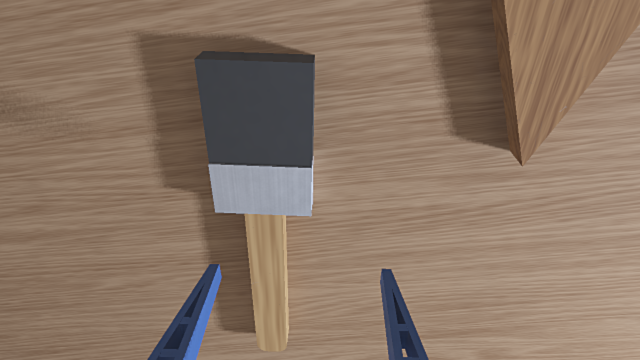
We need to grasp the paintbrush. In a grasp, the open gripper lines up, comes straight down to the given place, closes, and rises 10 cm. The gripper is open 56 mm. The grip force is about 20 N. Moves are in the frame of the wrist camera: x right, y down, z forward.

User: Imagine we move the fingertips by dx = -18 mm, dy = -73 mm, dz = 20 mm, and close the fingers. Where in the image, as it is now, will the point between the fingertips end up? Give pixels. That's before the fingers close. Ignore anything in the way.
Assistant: [258, 78]

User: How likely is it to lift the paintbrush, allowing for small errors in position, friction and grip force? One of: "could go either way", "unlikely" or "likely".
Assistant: likely
